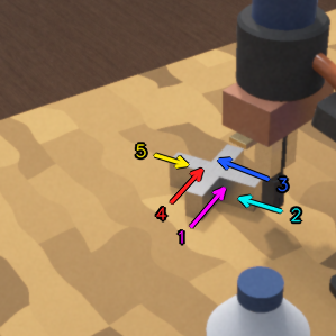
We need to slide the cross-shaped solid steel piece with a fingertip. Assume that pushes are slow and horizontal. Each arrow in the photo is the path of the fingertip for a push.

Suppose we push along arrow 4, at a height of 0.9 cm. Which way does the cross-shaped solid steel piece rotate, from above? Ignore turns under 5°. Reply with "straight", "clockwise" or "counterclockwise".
clockwise
